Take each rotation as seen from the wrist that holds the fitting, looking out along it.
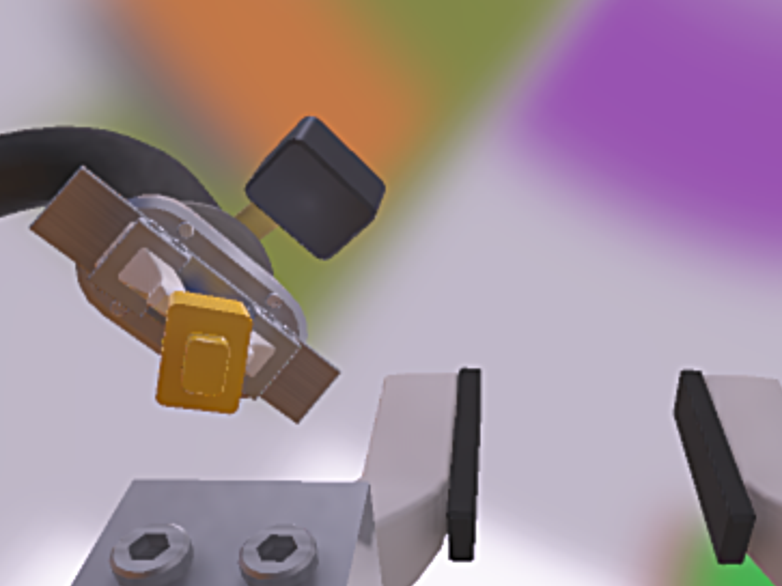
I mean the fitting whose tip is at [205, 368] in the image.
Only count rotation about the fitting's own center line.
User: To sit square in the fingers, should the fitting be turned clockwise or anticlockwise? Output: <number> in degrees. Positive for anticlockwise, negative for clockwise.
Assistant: 30

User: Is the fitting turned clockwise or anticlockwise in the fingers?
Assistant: clockwise
